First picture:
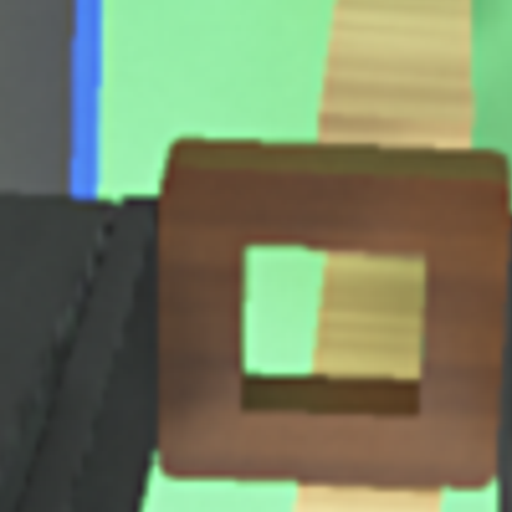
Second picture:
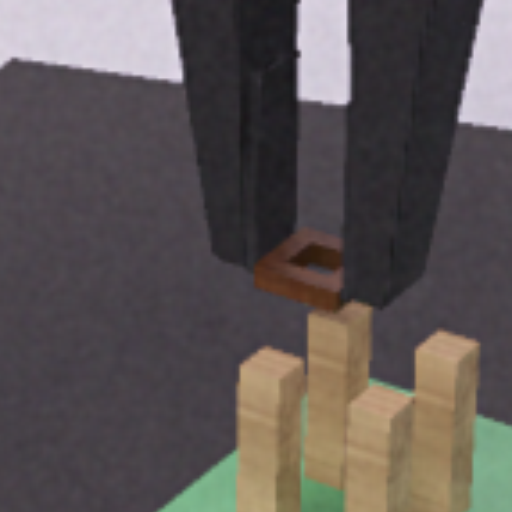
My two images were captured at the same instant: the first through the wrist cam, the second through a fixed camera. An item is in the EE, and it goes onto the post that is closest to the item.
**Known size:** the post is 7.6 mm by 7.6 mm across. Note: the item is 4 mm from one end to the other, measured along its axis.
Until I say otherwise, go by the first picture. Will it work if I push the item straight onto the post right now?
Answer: Not yet. Move the item 0.2 cm right and 0.3 cm to the near side. Then push it straight on.
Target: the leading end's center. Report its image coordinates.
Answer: (335, 296)
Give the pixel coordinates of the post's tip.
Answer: (390, 189)
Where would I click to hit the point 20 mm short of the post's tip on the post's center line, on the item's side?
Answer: (378, 364)
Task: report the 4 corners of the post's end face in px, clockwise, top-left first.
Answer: (318, 112), (472, 123), (461, 263), (310, 253)
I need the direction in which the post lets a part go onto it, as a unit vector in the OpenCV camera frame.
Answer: [-0.04, -0.38, 0.92]
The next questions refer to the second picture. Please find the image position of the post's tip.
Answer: (340, 310)
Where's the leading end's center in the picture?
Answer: (319, 281)
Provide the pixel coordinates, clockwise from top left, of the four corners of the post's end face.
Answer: (308, 313), (333, 294), (371, 307), (347, 326)
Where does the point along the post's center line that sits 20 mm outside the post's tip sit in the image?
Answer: (344, 203)
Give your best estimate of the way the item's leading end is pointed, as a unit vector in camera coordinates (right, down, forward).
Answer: [-0.07, 0.90, 0.42]
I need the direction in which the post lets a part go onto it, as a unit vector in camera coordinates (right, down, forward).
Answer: [-0.06, 0.90, 0.42]
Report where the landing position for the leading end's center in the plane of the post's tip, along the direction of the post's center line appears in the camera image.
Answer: (318, 314)
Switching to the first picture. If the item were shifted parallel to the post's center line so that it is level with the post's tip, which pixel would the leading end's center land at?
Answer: (340, 245)
